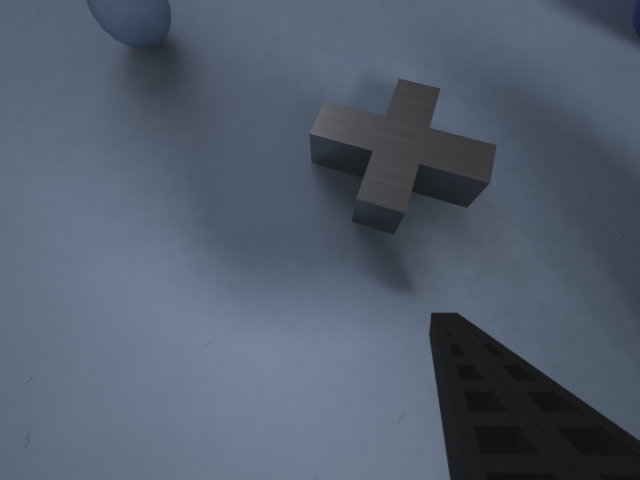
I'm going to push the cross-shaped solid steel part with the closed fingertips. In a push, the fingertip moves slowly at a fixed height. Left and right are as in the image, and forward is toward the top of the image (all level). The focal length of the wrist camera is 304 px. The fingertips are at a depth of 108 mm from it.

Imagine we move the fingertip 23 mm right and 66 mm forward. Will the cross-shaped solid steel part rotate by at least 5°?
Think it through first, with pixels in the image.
The push goes from (443, 323) to (472, 166).
In the image, it goes mostly up.
The center of mass is at (396, 154). Projected to the push's height, it's at (398, 147).
The push's line passes right of the center of mass.
Pushing up, right of the center of mass, turns it counterclockwise.
Answer: Yes.

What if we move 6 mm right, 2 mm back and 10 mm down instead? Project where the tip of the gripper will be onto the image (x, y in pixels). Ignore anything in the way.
(449, 332)

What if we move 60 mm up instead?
(567, 285)
